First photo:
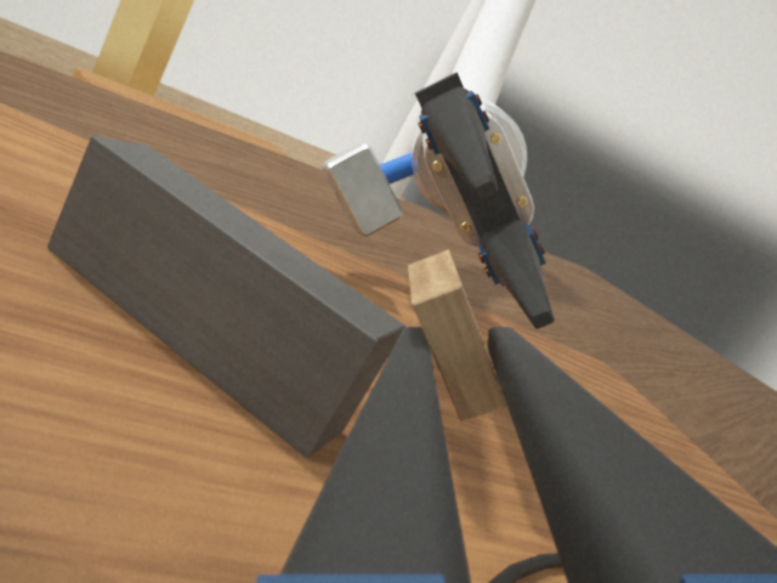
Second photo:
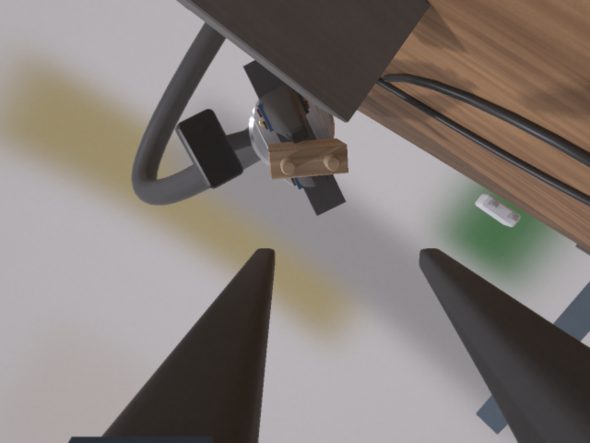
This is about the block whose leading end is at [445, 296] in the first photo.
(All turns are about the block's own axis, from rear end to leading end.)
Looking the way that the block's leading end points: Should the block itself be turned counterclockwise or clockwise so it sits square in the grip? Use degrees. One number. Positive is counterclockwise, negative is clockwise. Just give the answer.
-21.7

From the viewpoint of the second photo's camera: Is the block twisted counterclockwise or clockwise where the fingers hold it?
Clockwise

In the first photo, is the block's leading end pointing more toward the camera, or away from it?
Away

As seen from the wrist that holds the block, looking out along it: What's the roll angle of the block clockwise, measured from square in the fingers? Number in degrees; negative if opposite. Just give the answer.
-21.7

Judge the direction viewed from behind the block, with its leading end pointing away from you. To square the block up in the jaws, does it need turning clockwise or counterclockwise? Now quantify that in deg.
Clockwise, 21.7 degrees
